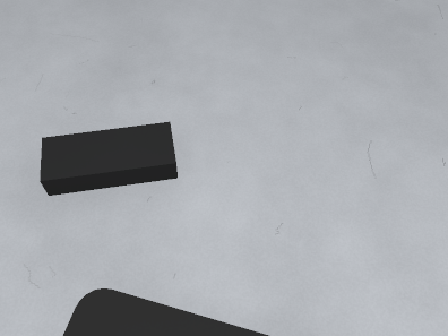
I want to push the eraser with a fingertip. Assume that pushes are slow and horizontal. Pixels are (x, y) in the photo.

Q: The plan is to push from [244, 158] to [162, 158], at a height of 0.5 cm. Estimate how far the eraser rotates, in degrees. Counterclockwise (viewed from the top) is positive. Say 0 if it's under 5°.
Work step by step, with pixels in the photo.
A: In the photo, it goes mostly left.
The center of mass is at [110, 158].
The push's line passes through the center of mass.
Pushing left, through the center of mass, slides it with almost no turn.
Answer: 0
